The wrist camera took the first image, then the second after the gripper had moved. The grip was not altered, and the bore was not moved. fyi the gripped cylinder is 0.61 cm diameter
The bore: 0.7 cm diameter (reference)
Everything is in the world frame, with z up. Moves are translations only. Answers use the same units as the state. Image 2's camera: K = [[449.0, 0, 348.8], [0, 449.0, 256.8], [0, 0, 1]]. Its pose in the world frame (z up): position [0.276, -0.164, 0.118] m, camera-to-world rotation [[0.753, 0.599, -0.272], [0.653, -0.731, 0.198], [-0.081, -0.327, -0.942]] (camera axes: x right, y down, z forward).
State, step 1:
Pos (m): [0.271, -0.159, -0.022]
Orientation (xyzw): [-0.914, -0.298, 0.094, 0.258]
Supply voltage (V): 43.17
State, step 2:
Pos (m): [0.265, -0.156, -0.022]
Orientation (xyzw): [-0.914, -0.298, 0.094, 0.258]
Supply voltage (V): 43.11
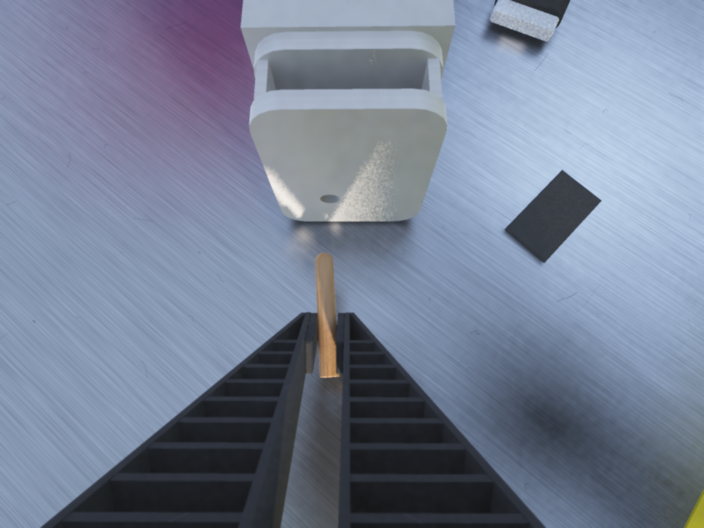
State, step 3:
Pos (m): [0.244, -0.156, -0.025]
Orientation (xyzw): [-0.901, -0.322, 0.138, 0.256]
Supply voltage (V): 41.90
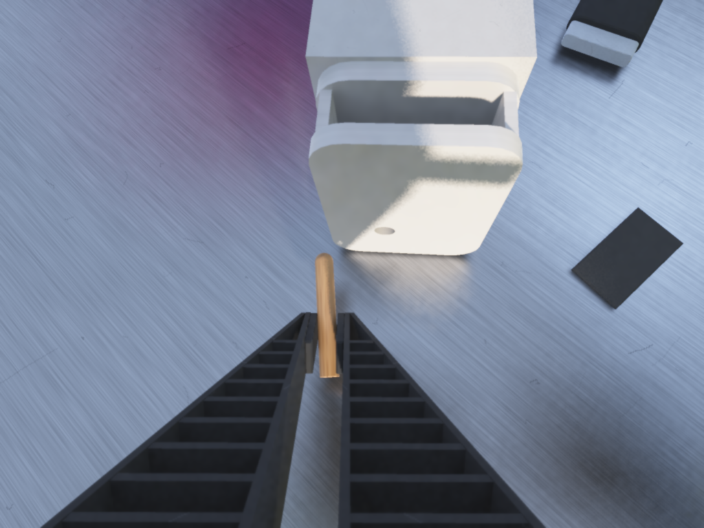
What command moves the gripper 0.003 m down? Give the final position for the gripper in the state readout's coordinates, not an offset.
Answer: [0.244, -0.156, -0.028]
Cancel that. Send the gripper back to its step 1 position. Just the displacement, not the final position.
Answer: [0.027, -0.003, 0.003]
